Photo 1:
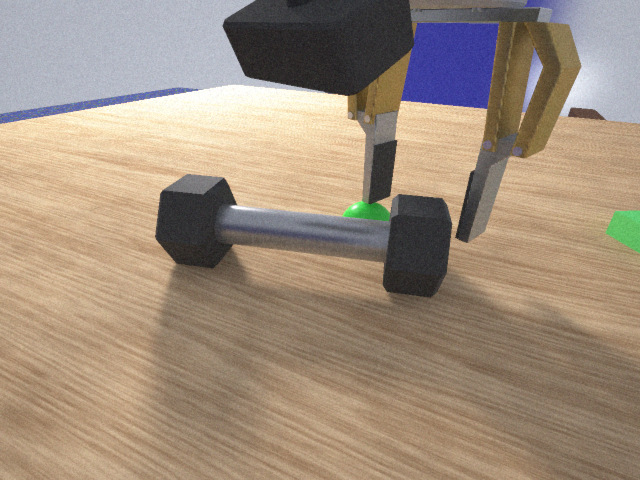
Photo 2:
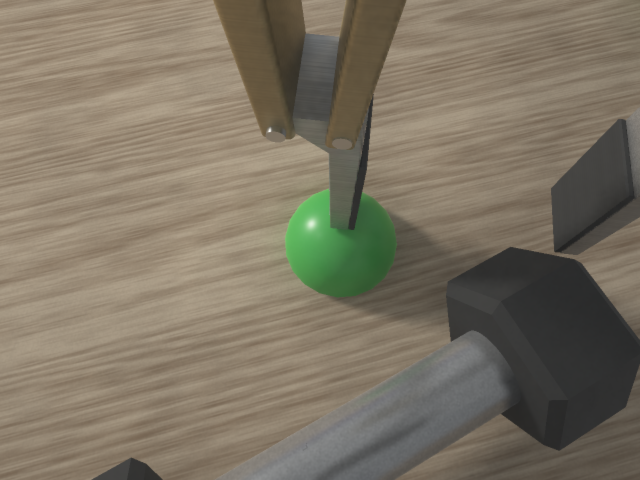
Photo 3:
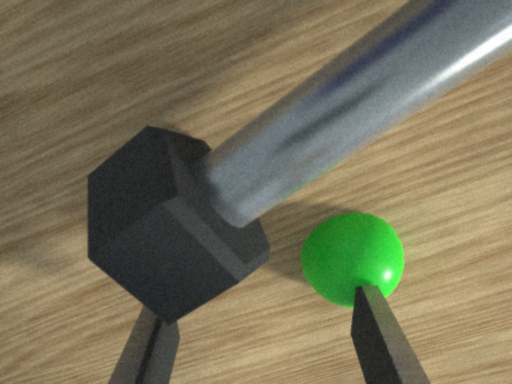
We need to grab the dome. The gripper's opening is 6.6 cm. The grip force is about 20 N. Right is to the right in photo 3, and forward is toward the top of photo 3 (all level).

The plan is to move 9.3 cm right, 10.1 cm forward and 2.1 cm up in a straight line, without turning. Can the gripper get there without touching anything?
No.
